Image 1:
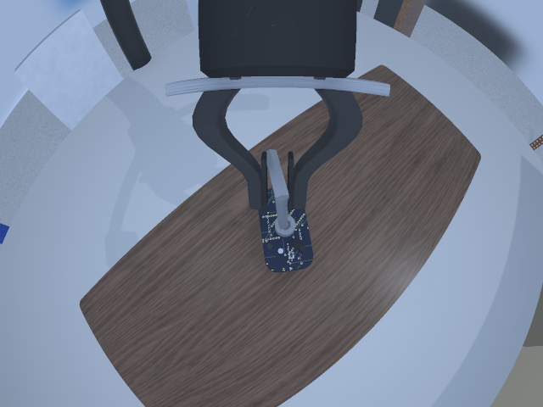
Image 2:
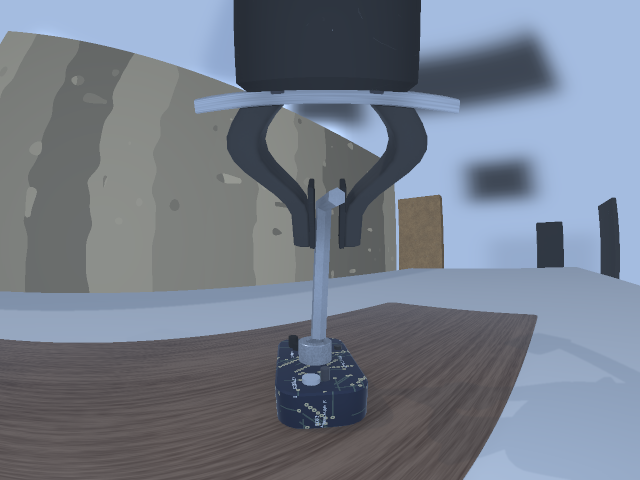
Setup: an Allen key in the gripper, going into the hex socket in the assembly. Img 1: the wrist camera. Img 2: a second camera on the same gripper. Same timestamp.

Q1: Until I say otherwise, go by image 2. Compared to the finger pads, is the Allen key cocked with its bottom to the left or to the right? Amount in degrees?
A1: 2° left
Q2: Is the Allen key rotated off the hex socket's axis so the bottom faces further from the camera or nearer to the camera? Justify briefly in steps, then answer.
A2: If it were straight, the Allen key would be seen about 72° from end-on
It's seen about 70° from end-on
Its upper end leans 72 - 70 = 2° nearer to the camera, so its bottom points further from the camera
Answer: Further
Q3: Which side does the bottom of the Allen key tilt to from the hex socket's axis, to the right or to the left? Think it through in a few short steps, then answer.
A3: Bottom at (318, 338)
50 mm back along its center line: (322, 239)
If it were straight, that would be at (318, 239)
The difference has a component of 4.3 px to the right
At about 2.04 px/mm, that's 4.3 / 2.04 = 2.1 mm
Its upper end leans asin(2.1 / 50) = 2° that way, so its bottom points to the left
Answer: Left
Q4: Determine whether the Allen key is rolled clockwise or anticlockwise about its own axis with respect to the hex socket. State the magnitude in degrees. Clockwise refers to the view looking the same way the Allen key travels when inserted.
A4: 5° anticlockwise
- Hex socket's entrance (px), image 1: (285, 224)
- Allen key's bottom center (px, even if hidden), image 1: (283, 224)
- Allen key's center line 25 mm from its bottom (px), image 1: (282, 214)
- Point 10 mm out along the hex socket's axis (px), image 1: (285, 221)
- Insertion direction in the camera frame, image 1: [0.00, 0.32, 0.95]
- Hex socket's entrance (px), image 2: (314, 340)
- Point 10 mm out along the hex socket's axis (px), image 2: (314, 321)
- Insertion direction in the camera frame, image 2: [0.00, 1.00, -0.06]
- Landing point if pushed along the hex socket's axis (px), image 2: (318, 340)
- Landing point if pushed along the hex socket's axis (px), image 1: (283, 224)
